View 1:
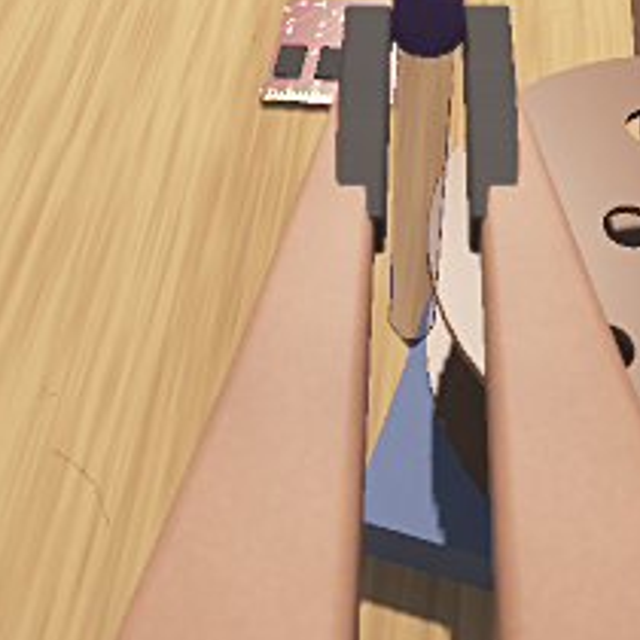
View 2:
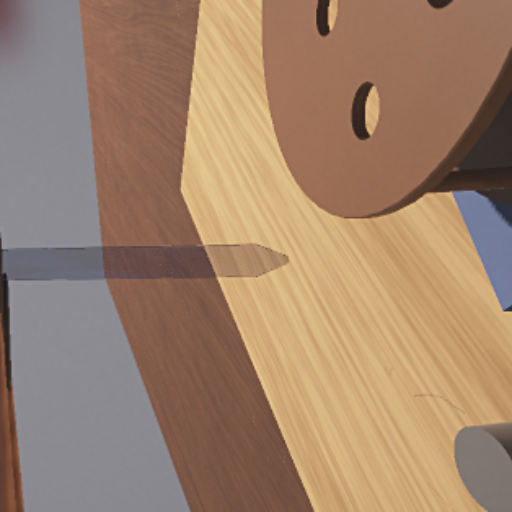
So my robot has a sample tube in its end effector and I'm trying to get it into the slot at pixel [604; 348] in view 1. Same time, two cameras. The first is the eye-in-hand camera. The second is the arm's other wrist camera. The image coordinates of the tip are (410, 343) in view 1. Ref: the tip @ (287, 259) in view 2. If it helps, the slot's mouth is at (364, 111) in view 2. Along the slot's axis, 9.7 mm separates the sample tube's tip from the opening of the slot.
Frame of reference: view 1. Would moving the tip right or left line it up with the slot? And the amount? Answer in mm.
39.7 mm right
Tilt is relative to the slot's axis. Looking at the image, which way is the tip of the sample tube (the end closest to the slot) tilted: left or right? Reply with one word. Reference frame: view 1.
left
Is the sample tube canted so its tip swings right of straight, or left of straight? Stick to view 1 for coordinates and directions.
Left
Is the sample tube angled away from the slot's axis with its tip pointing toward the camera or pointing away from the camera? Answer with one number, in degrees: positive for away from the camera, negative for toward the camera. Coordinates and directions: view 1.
0
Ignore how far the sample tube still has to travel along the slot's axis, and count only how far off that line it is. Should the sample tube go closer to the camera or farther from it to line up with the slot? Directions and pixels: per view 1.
Farther
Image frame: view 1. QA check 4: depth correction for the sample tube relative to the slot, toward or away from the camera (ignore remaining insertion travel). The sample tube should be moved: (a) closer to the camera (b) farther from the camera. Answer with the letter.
b
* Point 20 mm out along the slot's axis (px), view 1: (614, 289)
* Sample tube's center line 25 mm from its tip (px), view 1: (414, 264)
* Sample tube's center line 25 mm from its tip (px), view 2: (192, 261)
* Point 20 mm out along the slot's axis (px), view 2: (272, 118)
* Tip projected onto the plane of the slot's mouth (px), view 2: (325, 257)
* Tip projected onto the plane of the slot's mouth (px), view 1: (411, 371)
